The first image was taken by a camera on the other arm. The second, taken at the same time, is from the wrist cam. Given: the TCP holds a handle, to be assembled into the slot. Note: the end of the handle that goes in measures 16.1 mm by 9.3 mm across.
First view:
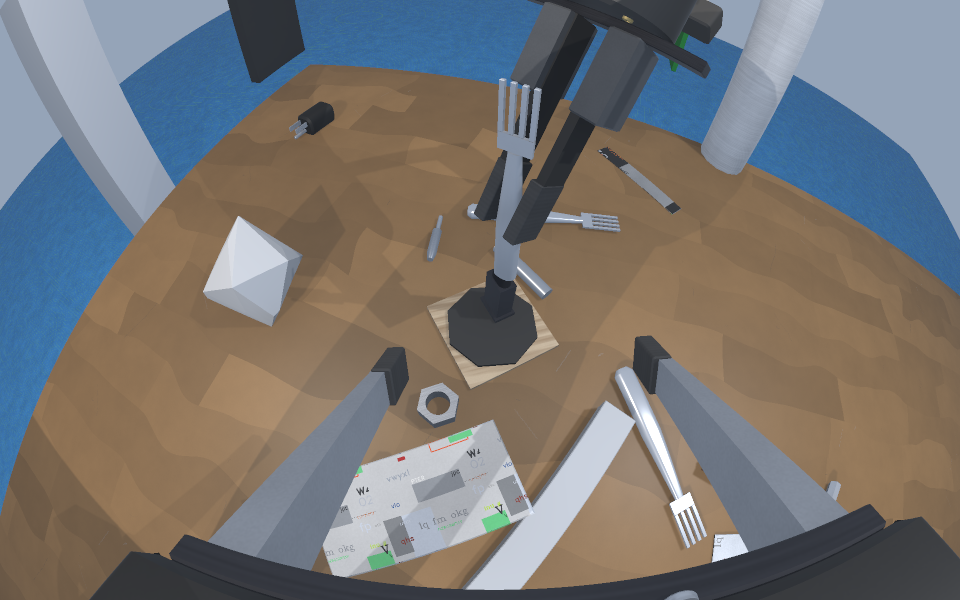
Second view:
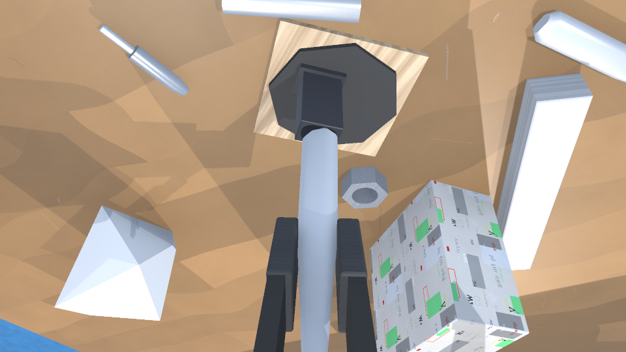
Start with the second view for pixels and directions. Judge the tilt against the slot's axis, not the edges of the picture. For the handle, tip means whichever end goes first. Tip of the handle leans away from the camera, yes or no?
No
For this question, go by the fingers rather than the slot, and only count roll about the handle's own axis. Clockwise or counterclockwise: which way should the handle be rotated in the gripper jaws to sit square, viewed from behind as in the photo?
Clockwise
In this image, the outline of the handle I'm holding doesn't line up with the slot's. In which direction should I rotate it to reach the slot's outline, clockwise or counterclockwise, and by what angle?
Clockwise, 33°.
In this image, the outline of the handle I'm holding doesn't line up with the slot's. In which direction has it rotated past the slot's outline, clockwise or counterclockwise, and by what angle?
Counterclockwise, 33°.
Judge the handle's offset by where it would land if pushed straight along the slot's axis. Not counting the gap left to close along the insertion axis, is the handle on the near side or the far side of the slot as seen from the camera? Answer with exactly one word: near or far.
near
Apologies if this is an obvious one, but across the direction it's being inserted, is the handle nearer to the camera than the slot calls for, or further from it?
nearer
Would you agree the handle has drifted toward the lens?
Yes
